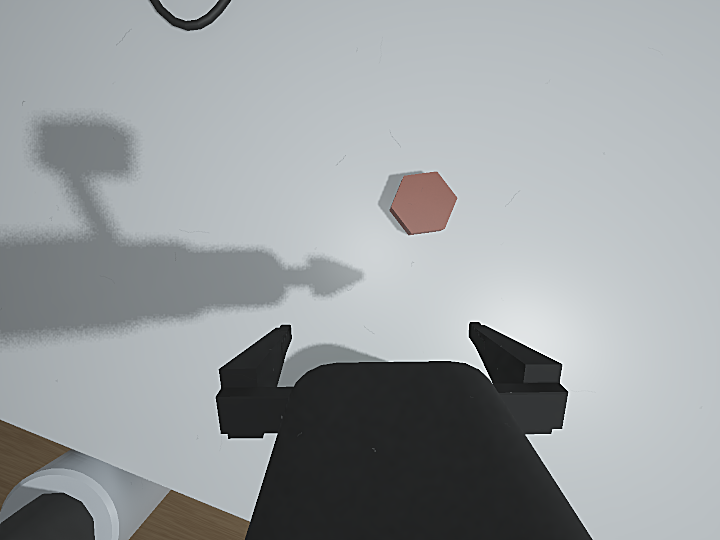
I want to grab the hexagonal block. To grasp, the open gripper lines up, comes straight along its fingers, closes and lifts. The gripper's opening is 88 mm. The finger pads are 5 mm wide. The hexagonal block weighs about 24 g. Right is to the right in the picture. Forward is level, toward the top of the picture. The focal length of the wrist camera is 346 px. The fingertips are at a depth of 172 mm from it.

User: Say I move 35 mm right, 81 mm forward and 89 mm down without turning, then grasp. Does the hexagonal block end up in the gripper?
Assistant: Yes.
